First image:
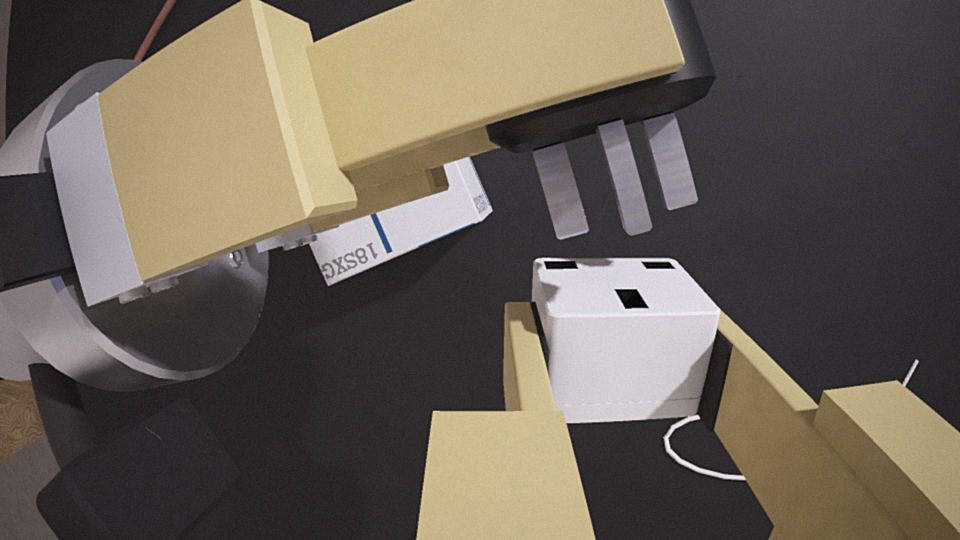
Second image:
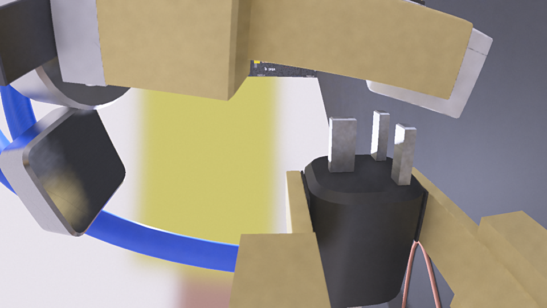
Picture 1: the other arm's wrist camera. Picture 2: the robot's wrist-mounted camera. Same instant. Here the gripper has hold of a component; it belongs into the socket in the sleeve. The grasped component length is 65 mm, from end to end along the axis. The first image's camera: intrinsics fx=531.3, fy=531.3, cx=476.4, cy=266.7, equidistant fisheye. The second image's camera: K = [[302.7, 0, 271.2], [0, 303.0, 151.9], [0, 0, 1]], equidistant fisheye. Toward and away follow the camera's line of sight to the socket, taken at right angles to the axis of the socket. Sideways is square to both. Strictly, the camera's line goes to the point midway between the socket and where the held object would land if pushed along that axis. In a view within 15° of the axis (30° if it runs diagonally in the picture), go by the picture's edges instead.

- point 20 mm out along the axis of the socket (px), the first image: x=630, y=184

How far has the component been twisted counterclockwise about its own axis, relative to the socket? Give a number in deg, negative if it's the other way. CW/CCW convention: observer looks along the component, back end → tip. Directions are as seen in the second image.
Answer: -9
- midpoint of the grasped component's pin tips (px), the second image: x=365, y=117
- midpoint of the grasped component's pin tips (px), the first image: x=633, y=225
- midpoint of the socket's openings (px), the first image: x=621, y=282

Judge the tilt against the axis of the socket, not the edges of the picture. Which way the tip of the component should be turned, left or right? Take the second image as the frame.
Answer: It should be turned to the right.

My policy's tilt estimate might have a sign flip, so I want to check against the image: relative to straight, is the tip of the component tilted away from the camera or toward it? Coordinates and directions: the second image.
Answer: The tip is tilted away from the camera.

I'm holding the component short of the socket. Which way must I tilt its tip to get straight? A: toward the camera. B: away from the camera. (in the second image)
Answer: A
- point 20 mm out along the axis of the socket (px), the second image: x=383, y=135
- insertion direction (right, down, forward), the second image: [0.16, -0.79, -0.59]
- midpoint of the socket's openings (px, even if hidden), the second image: x=404, y=82
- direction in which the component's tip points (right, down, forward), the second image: [-0.02, -0.95, -0.31]
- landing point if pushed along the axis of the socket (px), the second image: x=380, y=76
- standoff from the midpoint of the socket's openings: 14.6 mm
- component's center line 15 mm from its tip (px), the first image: x=610, y=142
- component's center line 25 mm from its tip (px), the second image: x=360, y=189
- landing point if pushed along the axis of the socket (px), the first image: x=624, y=300
